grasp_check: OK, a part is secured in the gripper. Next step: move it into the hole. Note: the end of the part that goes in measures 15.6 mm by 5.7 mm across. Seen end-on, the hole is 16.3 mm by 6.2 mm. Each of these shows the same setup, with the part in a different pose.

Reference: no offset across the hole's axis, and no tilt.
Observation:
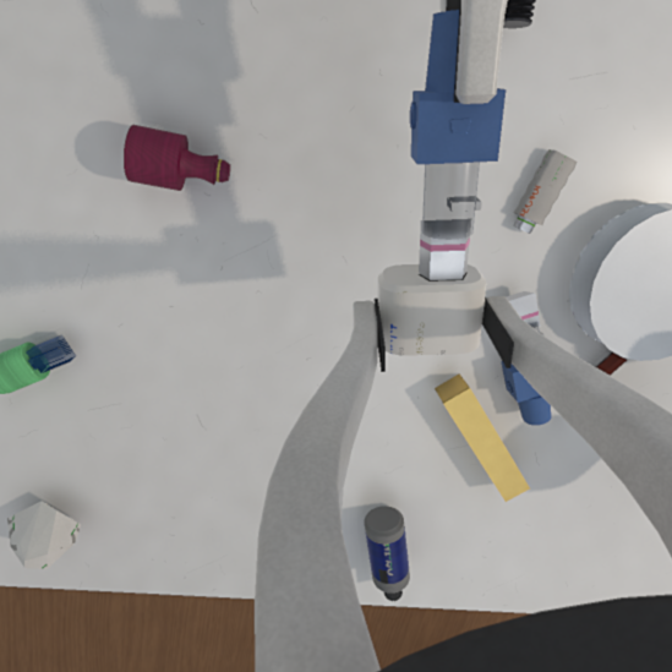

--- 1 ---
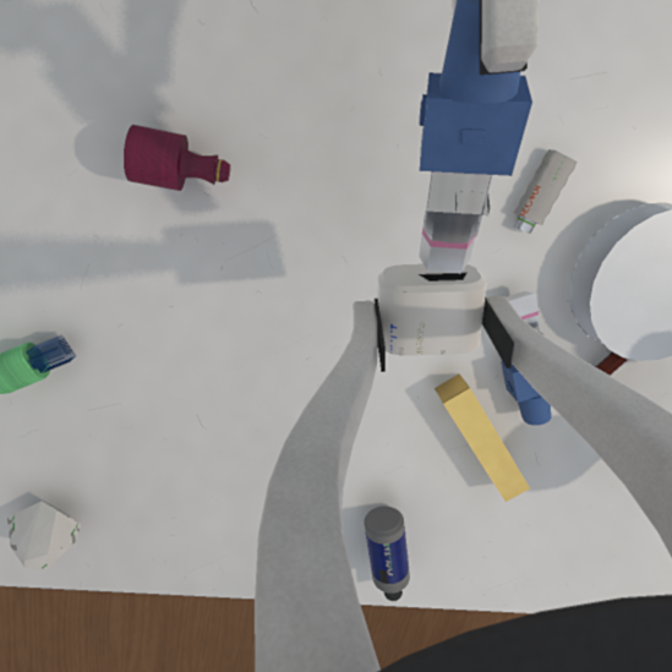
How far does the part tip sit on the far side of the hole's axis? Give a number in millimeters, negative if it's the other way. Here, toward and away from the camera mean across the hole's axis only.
-4.0
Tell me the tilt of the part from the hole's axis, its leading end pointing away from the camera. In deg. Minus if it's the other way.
+20
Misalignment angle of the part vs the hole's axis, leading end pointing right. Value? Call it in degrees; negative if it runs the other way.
-5
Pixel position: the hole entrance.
(444, 277)
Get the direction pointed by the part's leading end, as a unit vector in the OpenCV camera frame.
[0.03, 0.66, 0.75]

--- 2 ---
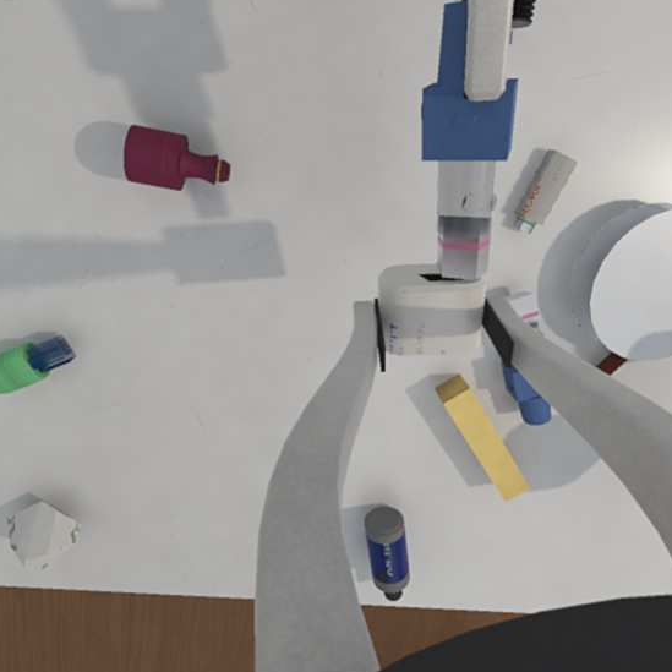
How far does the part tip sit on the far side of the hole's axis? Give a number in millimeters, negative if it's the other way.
-2.1
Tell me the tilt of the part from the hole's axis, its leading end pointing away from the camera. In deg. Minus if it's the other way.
+3
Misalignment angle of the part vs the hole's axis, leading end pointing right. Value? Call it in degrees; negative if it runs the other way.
+2
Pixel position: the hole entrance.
(444, 277)
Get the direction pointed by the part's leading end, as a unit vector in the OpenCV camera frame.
[0.08, 0.86, 0.51]

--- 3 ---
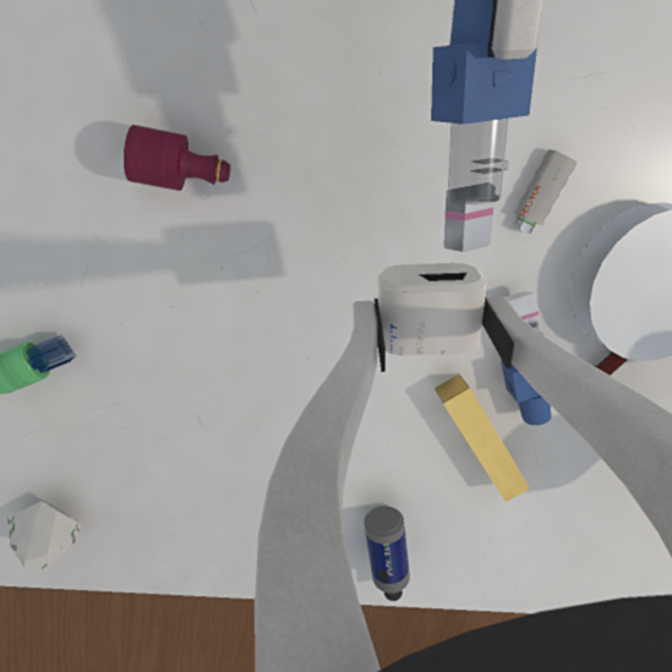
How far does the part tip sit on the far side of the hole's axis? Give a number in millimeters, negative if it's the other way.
-0.4
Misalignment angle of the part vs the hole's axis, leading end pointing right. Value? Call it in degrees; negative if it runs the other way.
+1
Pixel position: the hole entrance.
(444, 277)
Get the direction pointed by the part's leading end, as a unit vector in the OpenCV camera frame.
[0.06, 0.88, 0.47]

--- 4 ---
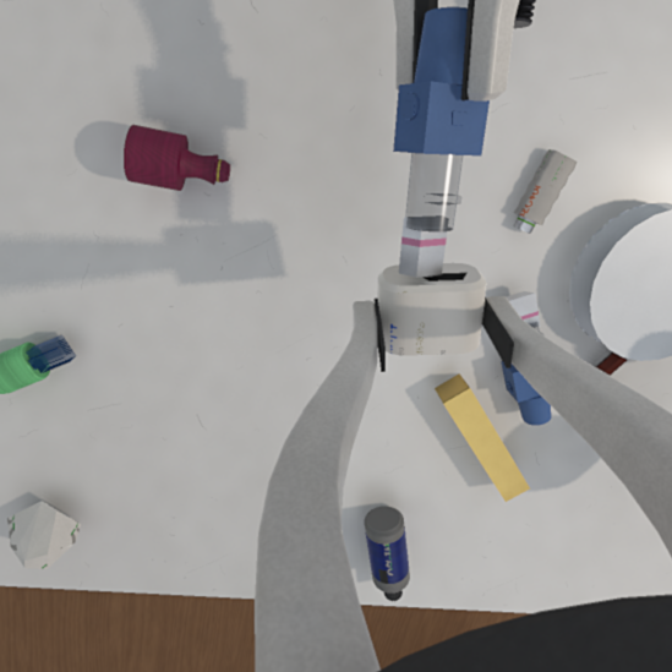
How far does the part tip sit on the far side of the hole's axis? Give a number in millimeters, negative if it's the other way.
-1.4
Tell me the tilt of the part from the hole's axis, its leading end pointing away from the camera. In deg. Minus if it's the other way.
-8
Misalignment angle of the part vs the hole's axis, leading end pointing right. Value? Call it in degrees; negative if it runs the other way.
-4
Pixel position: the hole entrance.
(444, 277)
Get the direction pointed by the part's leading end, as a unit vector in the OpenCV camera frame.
[-0.05, 0.93, 0.35]
